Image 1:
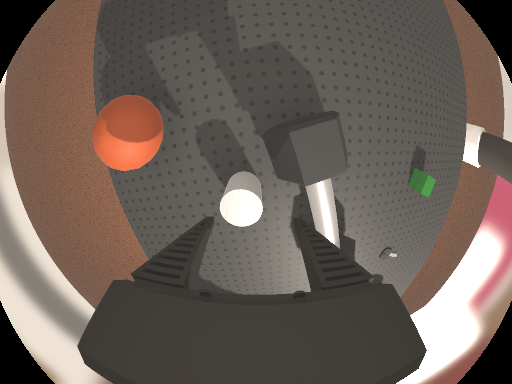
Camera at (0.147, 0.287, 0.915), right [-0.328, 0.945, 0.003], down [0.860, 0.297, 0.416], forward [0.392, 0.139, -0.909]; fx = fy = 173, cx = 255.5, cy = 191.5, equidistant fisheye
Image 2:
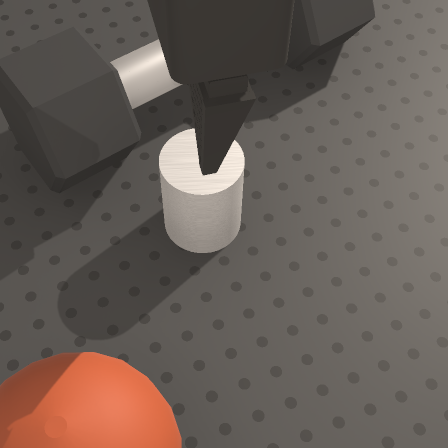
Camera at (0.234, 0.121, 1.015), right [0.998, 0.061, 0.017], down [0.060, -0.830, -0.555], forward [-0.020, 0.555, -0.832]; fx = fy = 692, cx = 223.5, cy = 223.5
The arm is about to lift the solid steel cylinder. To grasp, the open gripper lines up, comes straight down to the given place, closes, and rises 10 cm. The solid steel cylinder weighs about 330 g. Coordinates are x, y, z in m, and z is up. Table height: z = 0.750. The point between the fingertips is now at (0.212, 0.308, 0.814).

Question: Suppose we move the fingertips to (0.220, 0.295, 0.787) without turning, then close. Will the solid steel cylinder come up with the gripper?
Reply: Yes.
